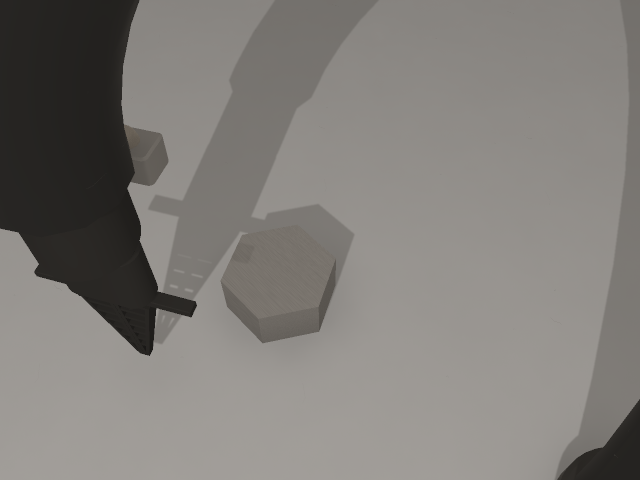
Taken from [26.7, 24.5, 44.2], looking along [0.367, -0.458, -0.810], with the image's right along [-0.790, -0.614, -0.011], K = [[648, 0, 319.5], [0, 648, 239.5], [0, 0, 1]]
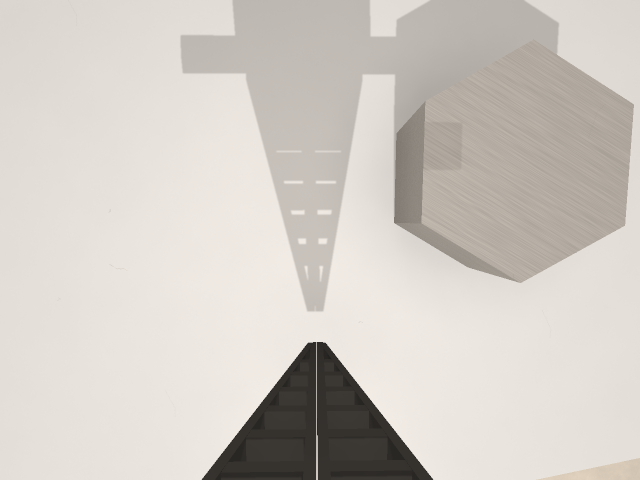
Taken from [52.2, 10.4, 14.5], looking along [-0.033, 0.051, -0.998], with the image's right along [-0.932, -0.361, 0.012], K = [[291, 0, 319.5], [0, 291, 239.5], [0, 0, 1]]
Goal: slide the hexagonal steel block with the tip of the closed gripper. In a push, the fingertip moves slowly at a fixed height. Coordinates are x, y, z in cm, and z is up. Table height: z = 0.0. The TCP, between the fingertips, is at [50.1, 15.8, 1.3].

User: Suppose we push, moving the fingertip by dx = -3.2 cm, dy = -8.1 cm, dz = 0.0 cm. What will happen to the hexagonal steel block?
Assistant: It slides along with almost no turn.

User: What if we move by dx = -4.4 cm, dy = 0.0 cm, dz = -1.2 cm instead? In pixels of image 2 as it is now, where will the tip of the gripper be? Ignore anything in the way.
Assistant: [397, 368]

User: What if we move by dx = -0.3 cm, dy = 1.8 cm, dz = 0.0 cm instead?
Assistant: [307, 385]
